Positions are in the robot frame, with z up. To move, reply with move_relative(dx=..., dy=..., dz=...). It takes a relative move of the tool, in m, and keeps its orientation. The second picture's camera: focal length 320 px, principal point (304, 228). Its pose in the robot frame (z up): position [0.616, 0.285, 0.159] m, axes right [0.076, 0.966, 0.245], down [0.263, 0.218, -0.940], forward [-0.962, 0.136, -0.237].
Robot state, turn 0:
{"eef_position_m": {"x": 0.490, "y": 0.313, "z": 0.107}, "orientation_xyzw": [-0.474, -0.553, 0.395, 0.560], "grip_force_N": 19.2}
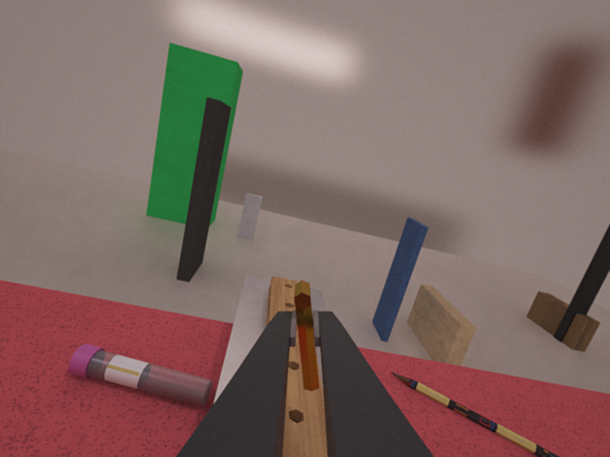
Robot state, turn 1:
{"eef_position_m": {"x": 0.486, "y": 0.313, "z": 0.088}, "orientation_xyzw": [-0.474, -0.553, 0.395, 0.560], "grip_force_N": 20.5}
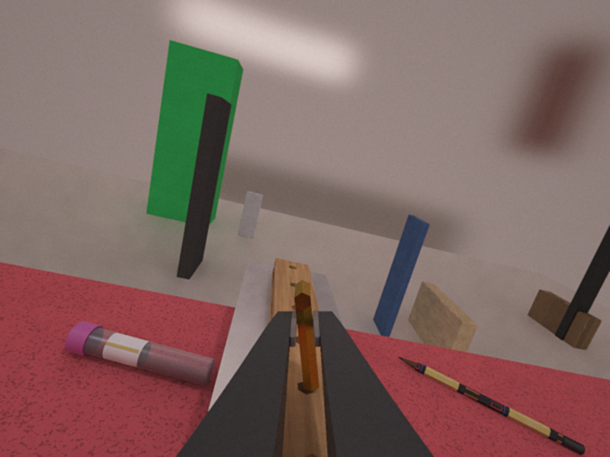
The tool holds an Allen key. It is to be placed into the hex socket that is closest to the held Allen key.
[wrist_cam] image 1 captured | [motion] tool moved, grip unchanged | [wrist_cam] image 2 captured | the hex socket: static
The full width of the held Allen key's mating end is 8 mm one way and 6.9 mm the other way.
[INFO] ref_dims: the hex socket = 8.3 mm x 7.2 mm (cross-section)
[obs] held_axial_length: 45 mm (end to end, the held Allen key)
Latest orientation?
[-0.474, -0.553, 0.395, 0.560]
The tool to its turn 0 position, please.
move_relative(dx=0.004, dy=0.000, dz=0.019)
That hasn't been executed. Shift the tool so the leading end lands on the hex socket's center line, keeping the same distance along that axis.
move_relative(dx=0.000, dy=-0.003, dz=0.000)
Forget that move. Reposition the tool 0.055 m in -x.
move_relative(dx=-0.055, dy=0.000, dz=0.000)
